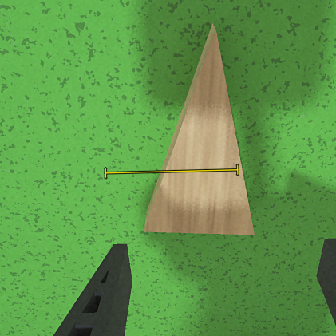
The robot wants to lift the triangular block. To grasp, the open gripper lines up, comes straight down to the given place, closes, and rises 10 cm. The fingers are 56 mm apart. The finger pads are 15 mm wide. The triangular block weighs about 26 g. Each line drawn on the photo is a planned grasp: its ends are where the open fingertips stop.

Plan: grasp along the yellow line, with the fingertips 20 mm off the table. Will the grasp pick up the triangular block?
No.
